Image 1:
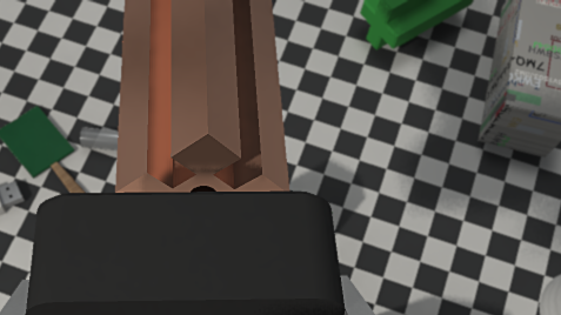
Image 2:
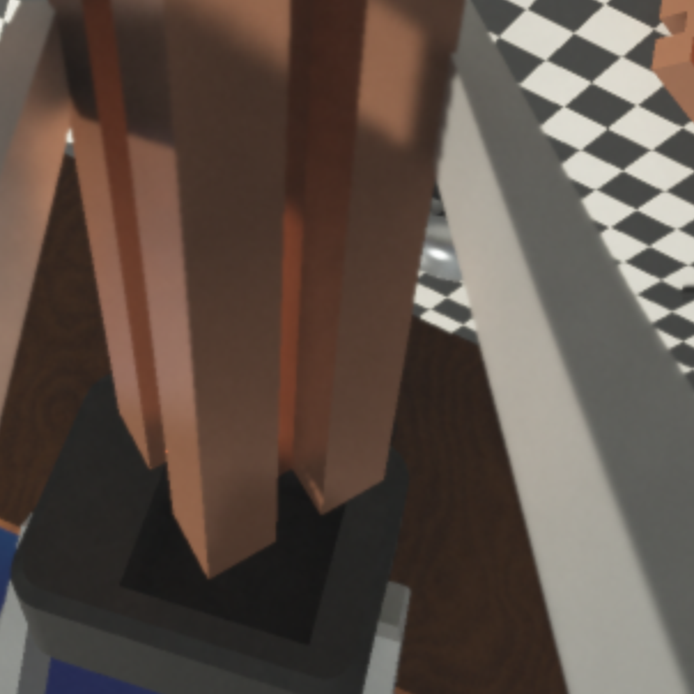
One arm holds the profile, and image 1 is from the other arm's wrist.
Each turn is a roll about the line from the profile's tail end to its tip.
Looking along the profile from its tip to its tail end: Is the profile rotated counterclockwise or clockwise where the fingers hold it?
clockwise
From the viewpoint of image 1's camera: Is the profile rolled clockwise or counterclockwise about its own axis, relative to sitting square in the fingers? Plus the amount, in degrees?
29° clockwise
